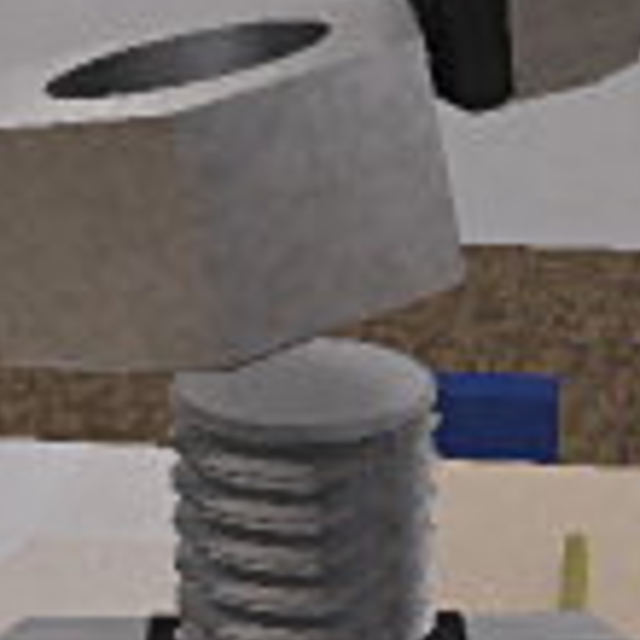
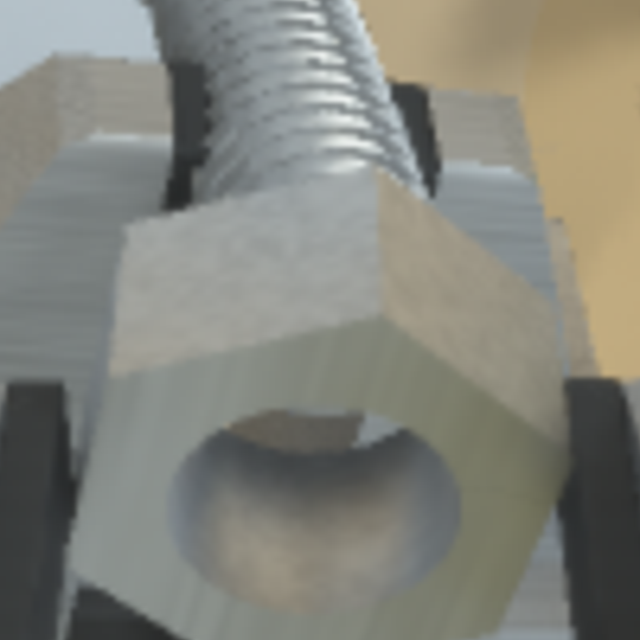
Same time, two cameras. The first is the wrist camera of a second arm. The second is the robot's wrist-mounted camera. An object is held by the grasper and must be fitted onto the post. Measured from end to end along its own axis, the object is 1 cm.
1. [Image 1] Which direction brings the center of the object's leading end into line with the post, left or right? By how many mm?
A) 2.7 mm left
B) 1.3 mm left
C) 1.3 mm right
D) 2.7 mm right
D
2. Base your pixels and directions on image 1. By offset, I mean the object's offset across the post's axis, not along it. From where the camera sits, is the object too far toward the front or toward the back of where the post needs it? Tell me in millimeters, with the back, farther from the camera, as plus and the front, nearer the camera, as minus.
+1.8 mm
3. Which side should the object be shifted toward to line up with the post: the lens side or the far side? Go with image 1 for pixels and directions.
the lens side
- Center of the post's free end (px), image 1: (302, 379)
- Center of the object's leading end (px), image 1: (236, 285)
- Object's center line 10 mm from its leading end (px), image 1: (187, 61)
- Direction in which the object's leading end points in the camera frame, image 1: [0.21, 0.91, 0.35]
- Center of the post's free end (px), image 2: (347, 332)
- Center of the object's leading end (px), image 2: (313, 354)
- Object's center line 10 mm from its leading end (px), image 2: (313, 511)
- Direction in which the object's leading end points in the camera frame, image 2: [0.07, -0.59, 0.80]
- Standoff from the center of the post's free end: 3.7 mm
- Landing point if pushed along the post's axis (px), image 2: (299, 301)
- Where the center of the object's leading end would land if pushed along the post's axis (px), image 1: (238, 366)
